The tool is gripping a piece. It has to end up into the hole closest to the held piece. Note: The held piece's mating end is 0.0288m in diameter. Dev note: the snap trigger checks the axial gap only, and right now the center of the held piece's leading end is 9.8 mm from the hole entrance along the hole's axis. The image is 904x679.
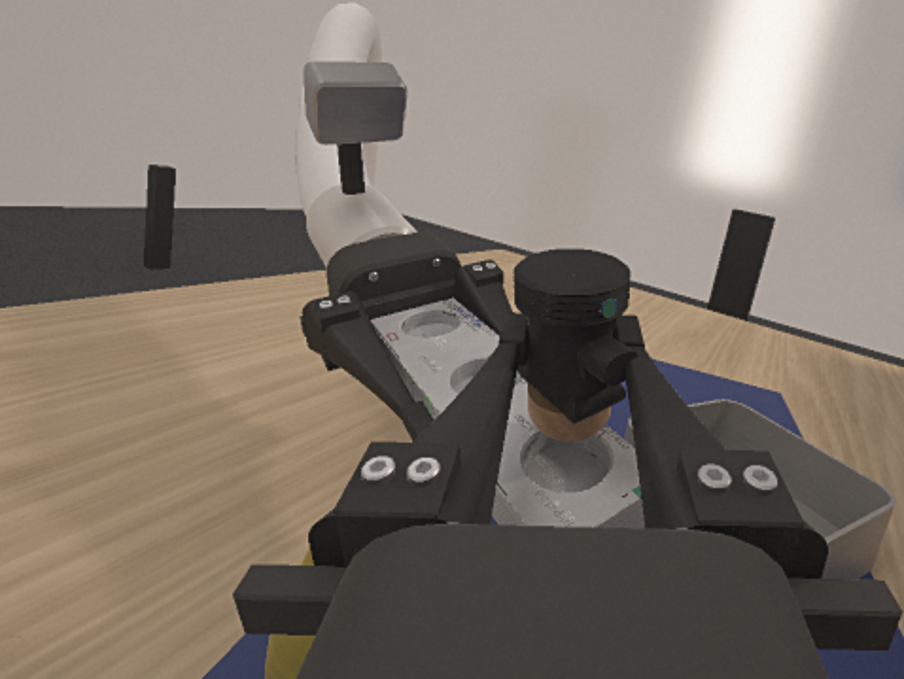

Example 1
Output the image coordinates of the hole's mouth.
(566,455)
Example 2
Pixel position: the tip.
(569,416)
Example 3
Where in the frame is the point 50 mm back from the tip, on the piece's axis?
(571,285)
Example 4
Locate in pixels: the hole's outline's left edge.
(523,454)
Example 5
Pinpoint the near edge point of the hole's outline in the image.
(566,490)
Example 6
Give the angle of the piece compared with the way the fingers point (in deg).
90 degrees
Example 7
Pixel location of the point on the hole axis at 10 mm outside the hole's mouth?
(567,431)
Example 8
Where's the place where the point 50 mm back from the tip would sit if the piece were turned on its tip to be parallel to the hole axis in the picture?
(571,285)
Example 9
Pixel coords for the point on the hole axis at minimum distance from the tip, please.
(567,432)
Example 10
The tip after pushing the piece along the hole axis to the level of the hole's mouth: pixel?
(568,438)
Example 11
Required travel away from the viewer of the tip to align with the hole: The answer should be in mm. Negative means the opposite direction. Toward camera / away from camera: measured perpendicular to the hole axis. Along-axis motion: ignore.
-8.3
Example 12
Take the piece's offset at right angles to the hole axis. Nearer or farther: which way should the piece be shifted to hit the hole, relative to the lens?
Nearer
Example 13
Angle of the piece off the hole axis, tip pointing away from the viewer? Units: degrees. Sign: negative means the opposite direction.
0
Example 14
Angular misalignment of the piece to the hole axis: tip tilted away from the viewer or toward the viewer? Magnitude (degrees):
0 degrees
